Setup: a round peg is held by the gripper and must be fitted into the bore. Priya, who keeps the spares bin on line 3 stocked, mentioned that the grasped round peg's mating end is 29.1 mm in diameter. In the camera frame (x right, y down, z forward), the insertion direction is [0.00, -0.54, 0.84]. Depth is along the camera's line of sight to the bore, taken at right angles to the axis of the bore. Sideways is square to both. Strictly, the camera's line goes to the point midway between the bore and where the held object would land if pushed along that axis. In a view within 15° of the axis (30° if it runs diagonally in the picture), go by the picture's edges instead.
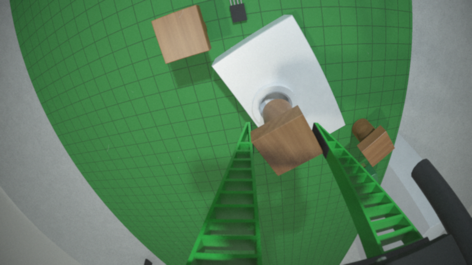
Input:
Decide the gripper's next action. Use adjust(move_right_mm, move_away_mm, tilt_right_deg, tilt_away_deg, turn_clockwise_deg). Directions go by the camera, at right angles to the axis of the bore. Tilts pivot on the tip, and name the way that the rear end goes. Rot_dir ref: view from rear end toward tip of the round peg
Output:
adjust(0.0, -0.1, 0, 0, 0)
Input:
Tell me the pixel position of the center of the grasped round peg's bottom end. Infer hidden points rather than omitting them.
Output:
(277, 112)
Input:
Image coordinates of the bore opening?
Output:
(275, 107)
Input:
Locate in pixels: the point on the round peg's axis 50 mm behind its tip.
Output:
(287, 142)
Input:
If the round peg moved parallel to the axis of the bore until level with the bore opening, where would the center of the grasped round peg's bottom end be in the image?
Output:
(275, 107)
